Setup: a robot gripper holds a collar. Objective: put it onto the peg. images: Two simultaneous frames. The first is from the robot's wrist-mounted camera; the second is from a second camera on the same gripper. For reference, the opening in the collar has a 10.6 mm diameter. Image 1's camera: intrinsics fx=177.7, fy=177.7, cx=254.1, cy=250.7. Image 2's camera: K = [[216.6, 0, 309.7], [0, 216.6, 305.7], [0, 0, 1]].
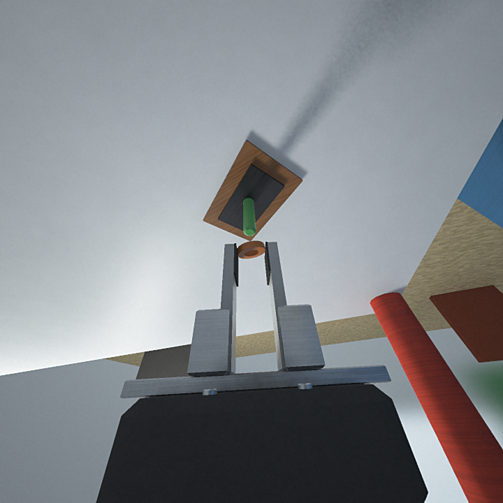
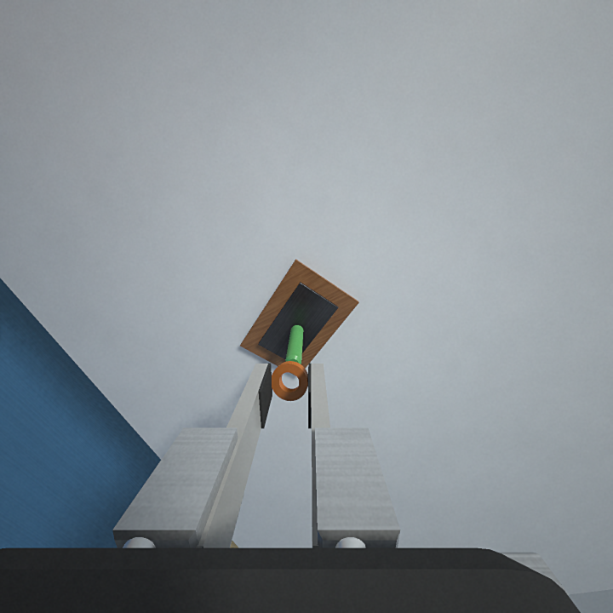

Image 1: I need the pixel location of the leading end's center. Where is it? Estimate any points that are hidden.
(250, 247)
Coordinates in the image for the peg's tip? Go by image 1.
(249, 232)
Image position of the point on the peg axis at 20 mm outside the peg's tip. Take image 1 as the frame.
(250, 252)
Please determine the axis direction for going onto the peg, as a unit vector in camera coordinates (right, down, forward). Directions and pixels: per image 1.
[-0.05, -0.74, 0.67]
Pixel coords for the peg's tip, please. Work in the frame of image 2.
(293, 363)
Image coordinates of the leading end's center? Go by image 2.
(291, 378)
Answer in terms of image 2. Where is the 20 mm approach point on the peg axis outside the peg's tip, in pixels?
(290, 387)
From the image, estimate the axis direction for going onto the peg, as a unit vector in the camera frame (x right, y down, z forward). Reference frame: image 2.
[0.00, -0.37, 0.93]
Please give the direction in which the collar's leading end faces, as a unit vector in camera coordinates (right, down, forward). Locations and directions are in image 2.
[0.16, -0.04, 0.99]
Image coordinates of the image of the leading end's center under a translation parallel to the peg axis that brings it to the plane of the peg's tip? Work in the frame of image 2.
(293, 362)
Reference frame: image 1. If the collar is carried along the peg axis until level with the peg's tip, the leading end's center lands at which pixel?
(249, 233)
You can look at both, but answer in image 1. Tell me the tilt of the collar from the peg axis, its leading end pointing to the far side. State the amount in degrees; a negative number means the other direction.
-20
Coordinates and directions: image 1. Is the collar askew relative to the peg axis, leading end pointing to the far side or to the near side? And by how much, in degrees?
20° to the near side
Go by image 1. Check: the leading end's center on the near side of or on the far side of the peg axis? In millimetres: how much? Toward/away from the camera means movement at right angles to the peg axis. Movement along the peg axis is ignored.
0.7 mm to the far side
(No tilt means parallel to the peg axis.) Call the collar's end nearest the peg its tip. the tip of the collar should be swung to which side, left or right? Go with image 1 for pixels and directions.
right
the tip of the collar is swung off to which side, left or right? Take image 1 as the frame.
left
